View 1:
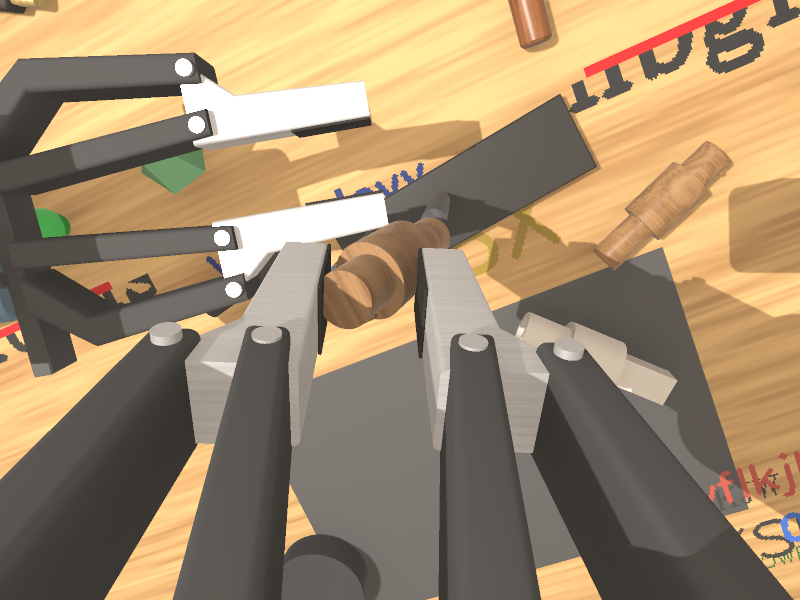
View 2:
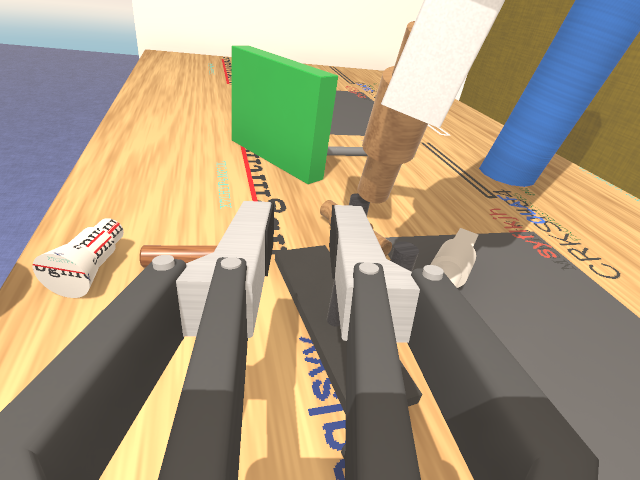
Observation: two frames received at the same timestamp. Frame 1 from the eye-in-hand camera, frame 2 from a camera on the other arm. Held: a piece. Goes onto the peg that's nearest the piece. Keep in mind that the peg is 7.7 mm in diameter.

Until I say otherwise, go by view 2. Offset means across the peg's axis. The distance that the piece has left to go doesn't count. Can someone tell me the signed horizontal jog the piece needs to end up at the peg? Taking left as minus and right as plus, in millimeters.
-4 mm

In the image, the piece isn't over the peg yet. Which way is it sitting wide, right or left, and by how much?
Right, 4 mm

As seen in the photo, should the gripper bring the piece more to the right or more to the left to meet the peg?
It should bring it more to the left.

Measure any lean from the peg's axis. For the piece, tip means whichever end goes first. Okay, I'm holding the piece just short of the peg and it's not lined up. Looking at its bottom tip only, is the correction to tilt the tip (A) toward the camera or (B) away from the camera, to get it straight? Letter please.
A

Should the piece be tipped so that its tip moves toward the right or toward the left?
Its tip should move toward the right.
